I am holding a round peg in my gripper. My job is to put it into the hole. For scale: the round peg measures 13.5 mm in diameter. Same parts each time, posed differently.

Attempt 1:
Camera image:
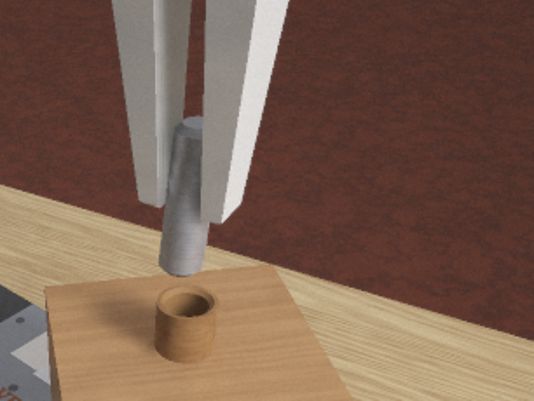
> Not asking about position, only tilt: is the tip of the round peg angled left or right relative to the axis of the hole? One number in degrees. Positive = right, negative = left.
-3
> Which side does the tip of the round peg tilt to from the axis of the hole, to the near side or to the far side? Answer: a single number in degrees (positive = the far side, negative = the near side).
-2
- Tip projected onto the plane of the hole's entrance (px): x=177, y=300

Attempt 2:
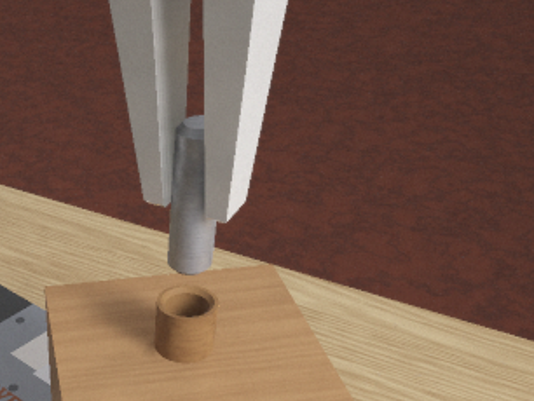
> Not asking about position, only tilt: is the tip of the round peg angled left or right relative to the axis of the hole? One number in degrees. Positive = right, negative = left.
0
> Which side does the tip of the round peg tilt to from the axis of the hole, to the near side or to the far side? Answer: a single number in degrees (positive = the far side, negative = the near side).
0
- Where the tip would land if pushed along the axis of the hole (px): x=186, y=298

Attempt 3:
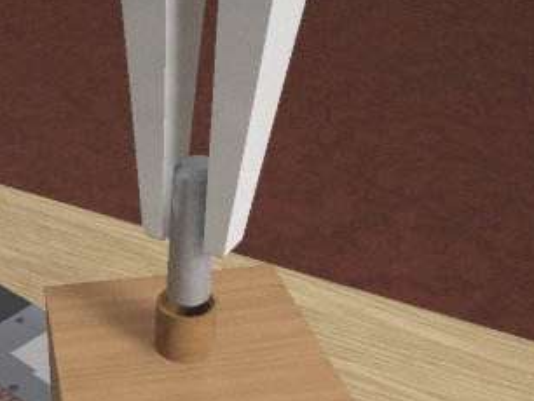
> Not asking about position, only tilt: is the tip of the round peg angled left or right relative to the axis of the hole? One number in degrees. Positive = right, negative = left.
0
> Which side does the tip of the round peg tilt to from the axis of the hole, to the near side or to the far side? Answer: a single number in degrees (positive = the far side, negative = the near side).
0
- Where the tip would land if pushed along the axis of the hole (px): x=187, y=301

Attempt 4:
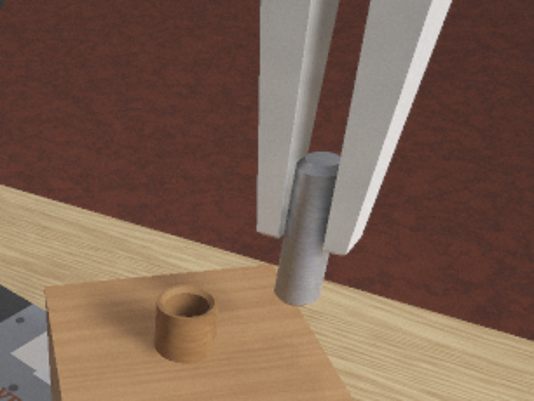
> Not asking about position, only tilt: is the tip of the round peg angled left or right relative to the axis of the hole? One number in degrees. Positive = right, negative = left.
0
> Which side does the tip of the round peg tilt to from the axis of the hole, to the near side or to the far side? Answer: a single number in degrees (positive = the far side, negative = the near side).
0
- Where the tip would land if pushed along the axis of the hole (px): x=295, y=297

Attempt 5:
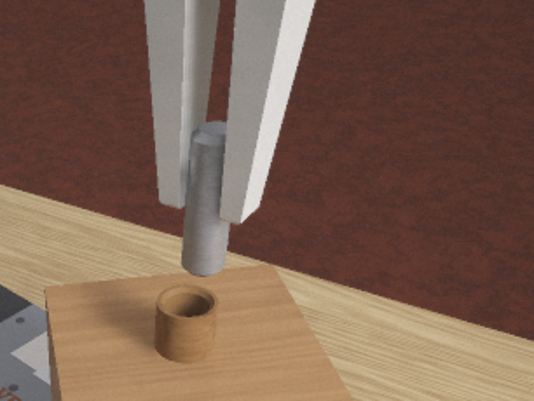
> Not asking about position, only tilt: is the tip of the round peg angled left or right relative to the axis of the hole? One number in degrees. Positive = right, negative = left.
0
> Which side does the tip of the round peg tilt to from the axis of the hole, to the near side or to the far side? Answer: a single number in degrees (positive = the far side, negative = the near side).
0
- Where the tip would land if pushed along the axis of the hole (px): x=200, y=289

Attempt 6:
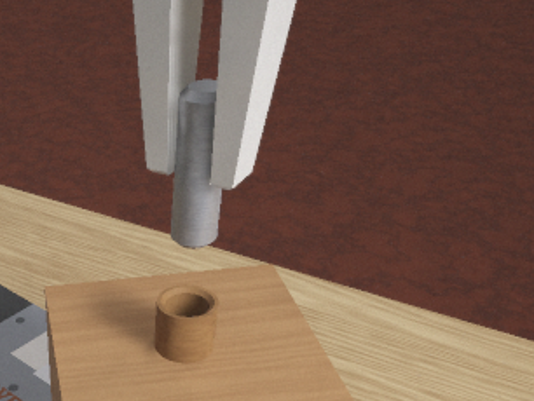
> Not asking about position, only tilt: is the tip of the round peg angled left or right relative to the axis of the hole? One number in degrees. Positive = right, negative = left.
0
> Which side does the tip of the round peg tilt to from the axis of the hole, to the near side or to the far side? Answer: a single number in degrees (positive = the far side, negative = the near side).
0
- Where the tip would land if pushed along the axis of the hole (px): x=187, y=301

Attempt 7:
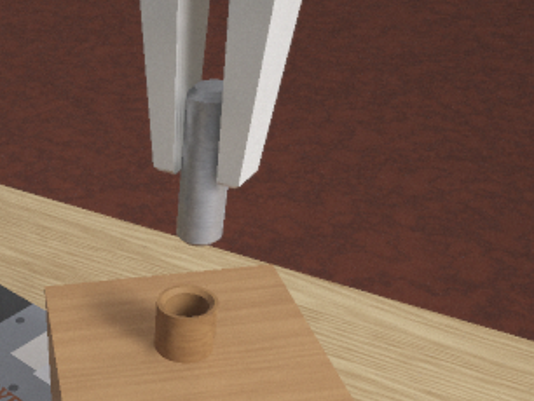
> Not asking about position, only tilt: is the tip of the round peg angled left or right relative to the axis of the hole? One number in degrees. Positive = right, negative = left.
0
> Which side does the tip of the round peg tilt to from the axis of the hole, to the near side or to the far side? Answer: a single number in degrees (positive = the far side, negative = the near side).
0
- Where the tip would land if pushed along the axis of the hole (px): x=193, y=294

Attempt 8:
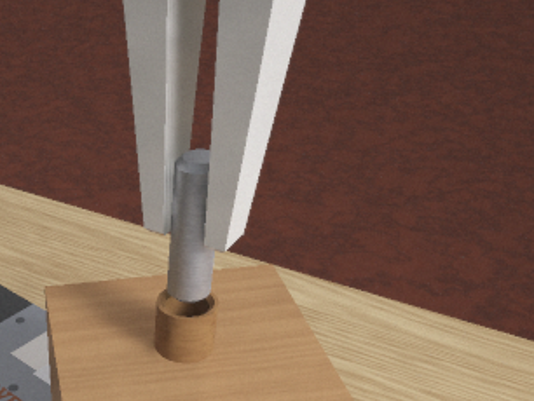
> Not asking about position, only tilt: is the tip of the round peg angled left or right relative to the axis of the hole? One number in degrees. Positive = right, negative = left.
0
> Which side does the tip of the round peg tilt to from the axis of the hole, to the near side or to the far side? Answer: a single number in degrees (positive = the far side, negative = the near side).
0
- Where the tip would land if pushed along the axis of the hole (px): x=187, y=301
